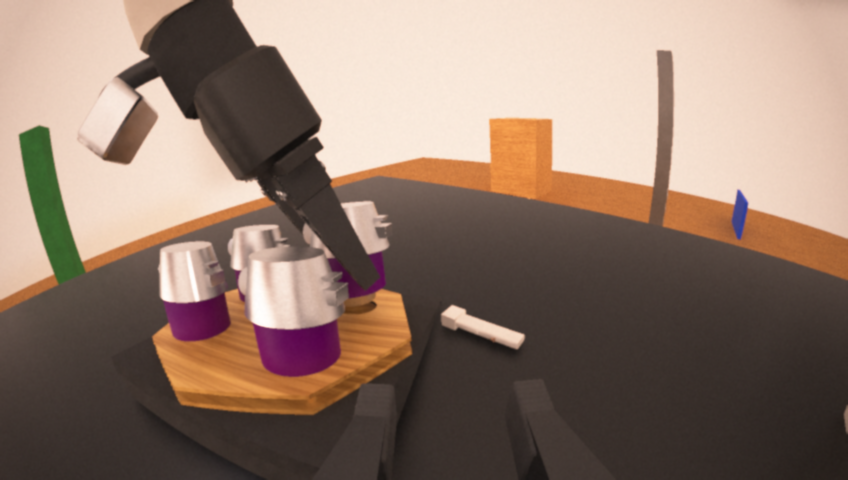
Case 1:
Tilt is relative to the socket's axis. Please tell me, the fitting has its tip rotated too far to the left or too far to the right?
Too far to the right.
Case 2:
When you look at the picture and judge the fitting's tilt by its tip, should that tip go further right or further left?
The tip should go further left.
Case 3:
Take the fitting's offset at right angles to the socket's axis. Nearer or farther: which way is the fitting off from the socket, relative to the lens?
Nearer
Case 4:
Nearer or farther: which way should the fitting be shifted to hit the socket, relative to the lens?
Farther
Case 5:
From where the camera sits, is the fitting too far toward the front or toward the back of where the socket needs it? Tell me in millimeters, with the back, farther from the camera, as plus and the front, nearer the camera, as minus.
-5 mm
